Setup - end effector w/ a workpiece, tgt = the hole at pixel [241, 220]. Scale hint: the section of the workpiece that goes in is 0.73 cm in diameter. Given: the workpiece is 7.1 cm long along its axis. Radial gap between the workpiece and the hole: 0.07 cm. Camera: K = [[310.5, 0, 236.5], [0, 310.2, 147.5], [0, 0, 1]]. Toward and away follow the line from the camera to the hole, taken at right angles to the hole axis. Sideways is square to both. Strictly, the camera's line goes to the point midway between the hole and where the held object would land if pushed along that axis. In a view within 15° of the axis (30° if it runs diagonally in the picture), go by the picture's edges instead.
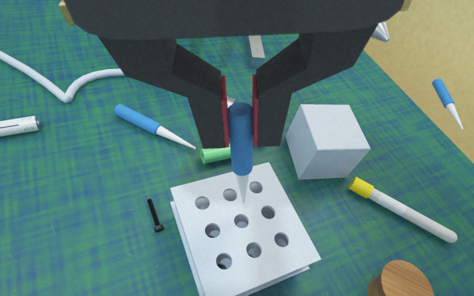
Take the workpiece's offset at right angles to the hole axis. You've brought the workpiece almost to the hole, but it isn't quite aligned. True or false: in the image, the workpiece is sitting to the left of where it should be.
True
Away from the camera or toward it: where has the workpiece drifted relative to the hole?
Away from it
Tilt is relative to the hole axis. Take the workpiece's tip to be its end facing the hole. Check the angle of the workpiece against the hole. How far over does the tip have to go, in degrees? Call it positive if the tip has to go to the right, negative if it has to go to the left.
-11.8°
